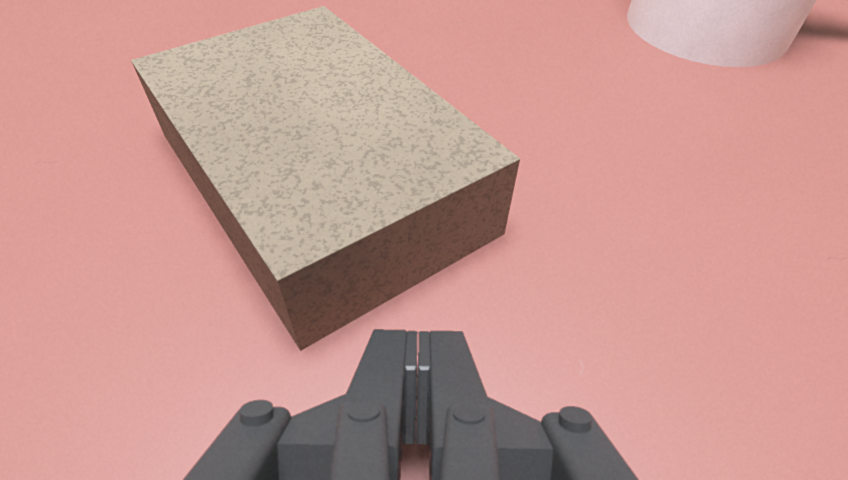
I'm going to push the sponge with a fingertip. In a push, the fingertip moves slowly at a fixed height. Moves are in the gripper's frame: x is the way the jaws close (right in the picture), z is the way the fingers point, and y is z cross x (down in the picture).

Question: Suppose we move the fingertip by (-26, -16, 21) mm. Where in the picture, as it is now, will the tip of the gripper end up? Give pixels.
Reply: (316, 266)

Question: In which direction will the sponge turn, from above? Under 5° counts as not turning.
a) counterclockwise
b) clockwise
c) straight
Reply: b
